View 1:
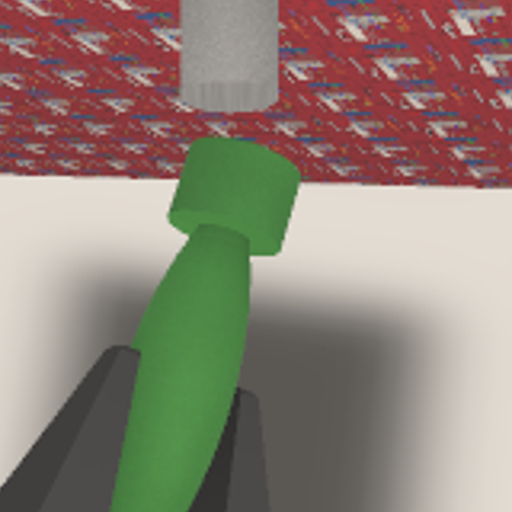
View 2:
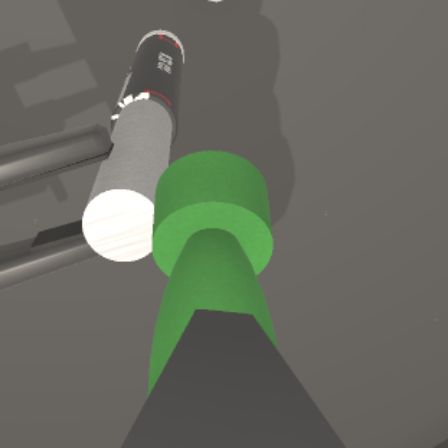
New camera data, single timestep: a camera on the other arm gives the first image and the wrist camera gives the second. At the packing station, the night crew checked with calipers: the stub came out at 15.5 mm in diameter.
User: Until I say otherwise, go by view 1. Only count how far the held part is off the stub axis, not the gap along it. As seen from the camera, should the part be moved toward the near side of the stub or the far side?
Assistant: near
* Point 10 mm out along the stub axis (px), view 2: [116, 249]
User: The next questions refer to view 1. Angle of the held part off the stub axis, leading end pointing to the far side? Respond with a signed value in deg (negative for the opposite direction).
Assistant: 6
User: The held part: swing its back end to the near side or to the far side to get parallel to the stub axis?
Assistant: Far side
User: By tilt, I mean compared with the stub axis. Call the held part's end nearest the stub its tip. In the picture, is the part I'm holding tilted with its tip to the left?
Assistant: No
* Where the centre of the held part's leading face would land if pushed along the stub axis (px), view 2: [210, 184]
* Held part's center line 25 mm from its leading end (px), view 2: [213, 298]
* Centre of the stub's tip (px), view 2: [122, 226]
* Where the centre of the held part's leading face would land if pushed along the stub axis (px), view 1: [245, 132]
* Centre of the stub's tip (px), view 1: [229, 97]
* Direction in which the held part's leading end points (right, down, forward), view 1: [0.28, -0.91, 0.32]
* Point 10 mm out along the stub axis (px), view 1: [229, 159]
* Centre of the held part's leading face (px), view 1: [245, 161]
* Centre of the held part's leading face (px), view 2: [211, 195]
